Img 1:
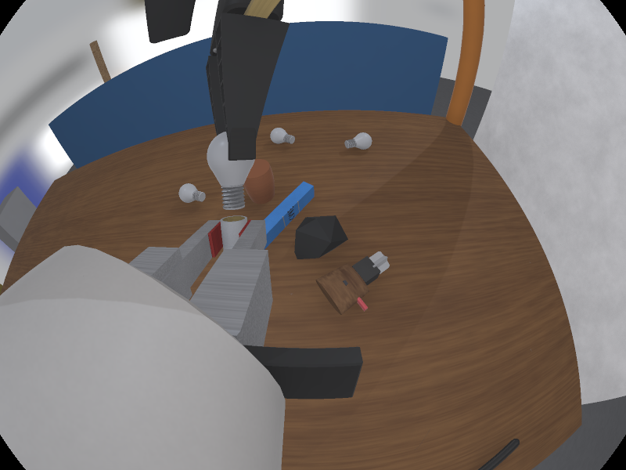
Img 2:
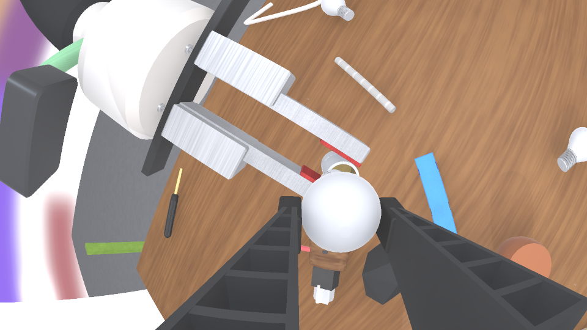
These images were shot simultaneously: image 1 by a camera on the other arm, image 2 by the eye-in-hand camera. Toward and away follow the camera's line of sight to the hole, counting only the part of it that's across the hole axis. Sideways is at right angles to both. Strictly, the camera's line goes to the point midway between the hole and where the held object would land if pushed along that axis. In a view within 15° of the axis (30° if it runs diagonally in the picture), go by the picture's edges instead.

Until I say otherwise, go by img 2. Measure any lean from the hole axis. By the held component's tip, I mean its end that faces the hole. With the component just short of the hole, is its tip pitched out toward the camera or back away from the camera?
Back away from the camera

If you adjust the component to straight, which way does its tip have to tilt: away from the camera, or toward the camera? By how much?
Toward the camera, 2 degrees

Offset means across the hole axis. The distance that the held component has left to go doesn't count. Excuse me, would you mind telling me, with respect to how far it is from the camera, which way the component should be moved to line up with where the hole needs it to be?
Farther from the camera

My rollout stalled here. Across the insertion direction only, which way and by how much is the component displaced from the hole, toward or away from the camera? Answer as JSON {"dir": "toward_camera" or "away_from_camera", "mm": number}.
{"dir": "toward_camera", "mm": 2.8}
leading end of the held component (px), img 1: [234, 207]
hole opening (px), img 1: [233, 218]
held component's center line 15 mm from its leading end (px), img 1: [232, 182]
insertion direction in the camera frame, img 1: [-0.01, 0.95, 0.30]
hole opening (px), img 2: [342, 178]
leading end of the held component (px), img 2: [333, 183]
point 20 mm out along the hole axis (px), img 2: [350, 194]
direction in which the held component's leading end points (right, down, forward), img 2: [0.06, -0.26, 0.96]
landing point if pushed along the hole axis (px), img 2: [331, 177]
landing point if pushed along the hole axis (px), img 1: [234, 220]
